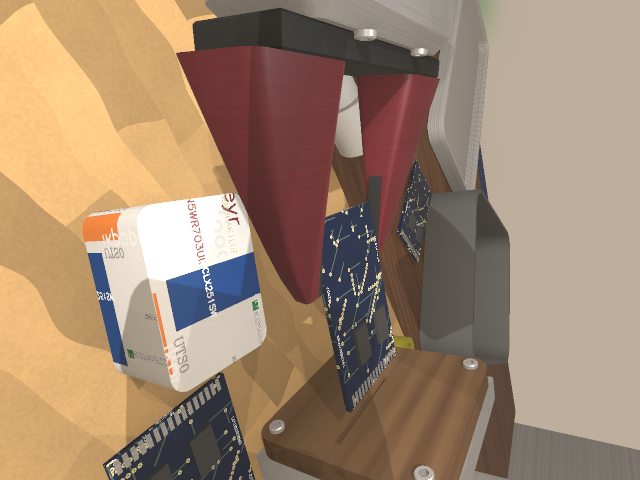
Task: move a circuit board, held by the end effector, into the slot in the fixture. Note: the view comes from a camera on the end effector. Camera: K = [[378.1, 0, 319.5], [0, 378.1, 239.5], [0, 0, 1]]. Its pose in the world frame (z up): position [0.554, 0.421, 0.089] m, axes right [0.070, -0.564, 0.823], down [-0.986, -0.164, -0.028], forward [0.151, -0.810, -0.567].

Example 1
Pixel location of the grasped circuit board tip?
(373, 380)

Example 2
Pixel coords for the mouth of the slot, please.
(363, 406)

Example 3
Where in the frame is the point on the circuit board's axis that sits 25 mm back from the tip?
(360, 309)

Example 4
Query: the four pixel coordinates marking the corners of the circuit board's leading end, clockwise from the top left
(392, 354), (396, 354), (350, 413), (346, 412)

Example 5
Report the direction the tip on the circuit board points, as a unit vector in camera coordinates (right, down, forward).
[0.20, 0.97, 0.17]

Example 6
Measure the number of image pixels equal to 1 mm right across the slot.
3.0

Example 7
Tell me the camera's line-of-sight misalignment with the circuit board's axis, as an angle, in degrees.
59

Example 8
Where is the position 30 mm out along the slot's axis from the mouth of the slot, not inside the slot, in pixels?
(349, 323)

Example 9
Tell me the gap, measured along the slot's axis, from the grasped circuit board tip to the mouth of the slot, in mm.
8

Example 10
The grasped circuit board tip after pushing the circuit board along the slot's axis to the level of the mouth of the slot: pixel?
(377, 402)

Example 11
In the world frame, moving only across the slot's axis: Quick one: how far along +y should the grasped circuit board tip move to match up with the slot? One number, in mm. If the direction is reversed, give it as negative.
3

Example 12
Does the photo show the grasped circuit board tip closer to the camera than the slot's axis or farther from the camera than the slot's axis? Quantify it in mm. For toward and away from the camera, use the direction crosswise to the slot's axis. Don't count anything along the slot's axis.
1 mm farther

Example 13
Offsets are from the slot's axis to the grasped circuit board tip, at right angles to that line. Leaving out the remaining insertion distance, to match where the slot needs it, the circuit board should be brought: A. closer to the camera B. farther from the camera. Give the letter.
A

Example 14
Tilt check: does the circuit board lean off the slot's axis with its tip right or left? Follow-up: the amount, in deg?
1° right

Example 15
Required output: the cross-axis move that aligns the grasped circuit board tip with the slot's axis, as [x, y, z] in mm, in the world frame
[-1.4, 3.0, -3.5]

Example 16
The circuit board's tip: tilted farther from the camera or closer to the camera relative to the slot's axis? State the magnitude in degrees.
2° closer

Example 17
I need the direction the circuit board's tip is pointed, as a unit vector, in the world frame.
[-0.91, -0.41, 0.04]

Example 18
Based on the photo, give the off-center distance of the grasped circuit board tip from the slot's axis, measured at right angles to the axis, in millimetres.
5
